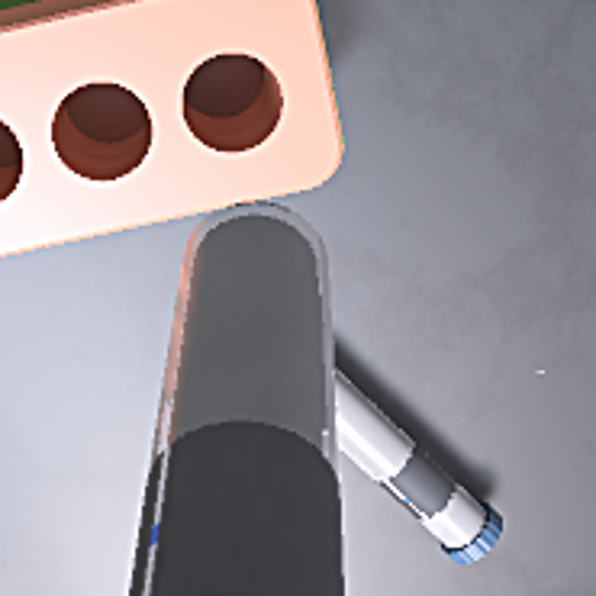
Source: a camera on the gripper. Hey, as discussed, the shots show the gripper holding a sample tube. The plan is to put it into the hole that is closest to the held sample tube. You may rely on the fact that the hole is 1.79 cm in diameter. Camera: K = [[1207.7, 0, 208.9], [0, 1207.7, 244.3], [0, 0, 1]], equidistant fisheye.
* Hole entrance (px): [232, 103]
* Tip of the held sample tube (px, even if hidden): [255, 262]
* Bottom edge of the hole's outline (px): [232, 152]
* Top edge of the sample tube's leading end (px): [255, 203]
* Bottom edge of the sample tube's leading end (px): [255, 317]
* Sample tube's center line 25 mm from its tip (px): [248, 395]
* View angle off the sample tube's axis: 29°
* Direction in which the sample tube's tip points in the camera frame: [0.06, -0.48, 0.88]
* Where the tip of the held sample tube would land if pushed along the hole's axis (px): [215, 126]
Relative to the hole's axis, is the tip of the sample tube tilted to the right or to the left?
Right
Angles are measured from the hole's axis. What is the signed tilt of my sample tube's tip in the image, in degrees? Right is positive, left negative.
6°
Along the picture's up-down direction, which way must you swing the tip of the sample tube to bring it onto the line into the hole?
Downward
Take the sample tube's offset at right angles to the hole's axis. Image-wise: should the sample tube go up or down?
Up
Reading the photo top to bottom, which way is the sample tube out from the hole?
Toward the bottom
